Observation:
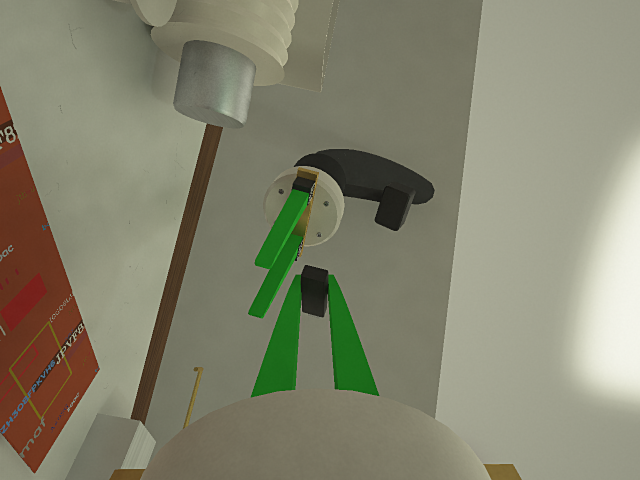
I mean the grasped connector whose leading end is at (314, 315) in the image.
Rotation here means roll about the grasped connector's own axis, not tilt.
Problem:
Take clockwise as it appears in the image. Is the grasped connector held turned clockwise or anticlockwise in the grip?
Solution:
Clockwise
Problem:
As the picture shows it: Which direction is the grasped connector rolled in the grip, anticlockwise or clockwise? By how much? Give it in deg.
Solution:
Clockwise, 17.3°
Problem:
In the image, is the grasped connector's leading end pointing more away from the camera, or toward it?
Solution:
Away
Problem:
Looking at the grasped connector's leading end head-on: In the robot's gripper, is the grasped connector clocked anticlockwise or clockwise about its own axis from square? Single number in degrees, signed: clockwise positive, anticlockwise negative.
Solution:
-17.3
